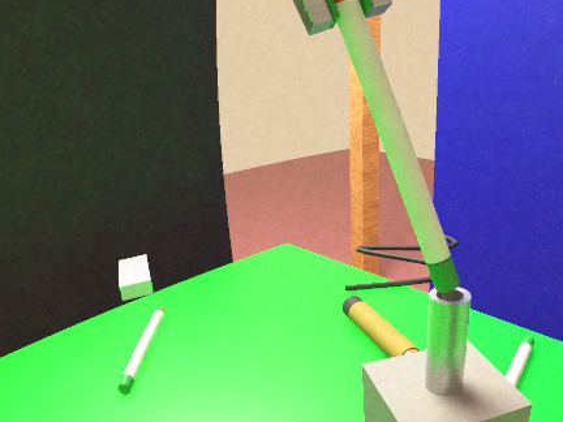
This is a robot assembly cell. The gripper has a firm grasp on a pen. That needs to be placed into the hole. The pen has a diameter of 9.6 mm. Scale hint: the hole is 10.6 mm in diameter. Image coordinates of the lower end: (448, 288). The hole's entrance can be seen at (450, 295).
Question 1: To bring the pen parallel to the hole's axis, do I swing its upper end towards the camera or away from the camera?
Towards

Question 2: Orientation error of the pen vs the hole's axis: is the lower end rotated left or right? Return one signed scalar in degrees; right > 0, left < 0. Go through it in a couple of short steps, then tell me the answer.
Lower end at (448, 288)
50 mm back along its center line: (403, 161)
If it were straight, that would be at (456, 155)
The difference has a component of 52.7 px left
At about 2.91 px/mm, that's 52.7 / 2.91 = 18.1 mm
Its upper end leans asin(18.1 / 50) = 21° that way, so its lower end points right
Answer: +21

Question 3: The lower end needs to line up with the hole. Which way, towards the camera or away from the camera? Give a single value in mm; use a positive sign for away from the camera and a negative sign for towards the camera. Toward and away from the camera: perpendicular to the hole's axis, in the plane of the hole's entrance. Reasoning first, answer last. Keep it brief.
Lower end at (448, 288), hole at (450, 295)
Gap along the axis ≈ 2.6 mm
Pushed straight in, it lands at (448, 294)
Its miss has a component of 0.5 px away from the camera
Scale that way ≈ 1.18 px/mm
Offset = 0.5 / 1.18 = 0.4 mm
Answer: -0.4
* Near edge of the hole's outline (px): (449, 301)
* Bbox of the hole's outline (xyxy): [436, 288, 464, 301]
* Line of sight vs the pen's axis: 69°
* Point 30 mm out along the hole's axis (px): (455, 218)
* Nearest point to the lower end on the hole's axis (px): (450, 288)
